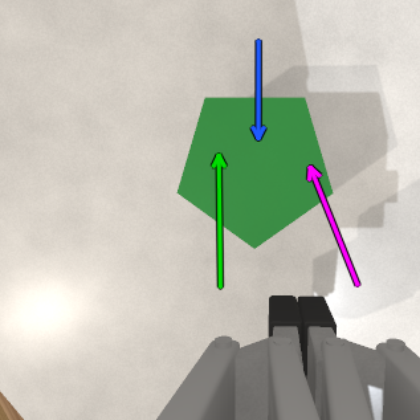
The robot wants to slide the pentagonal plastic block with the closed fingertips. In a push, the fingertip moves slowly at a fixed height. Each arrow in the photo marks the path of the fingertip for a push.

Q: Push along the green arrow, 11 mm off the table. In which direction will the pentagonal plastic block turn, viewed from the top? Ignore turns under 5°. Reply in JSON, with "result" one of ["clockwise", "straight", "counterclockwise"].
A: {"result": "clockwise"}
